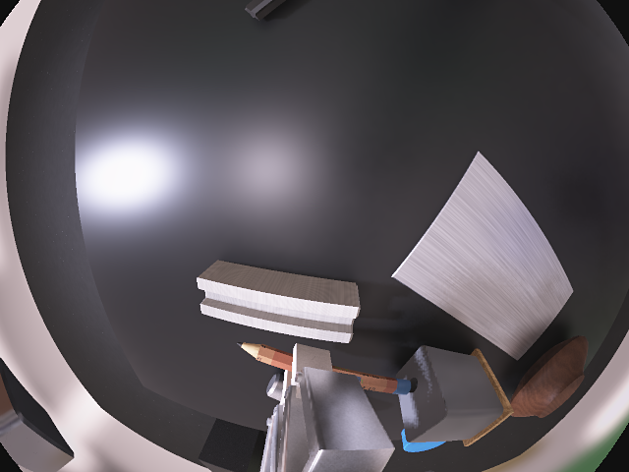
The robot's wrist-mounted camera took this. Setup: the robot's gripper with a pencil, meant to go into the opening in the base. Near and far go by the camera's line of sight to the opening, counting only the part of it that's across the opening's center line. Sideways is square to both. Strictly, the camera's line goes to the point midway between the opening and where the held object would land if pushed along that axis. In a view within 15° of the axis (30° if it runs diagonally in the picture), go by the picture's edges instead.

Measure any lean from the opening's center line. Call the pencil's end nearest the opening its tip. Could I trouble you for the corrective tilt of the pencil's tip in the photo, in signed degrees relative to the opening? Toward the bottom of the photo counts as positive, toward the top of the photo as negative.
+2°

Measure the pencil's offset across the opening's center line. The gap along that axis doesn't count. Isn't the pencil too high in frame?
No

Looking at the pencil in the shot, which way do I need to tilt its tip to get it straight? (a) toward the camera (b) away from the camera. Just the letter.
b

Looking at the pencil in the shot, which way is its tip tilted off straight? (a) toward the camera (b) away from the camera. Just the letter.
a
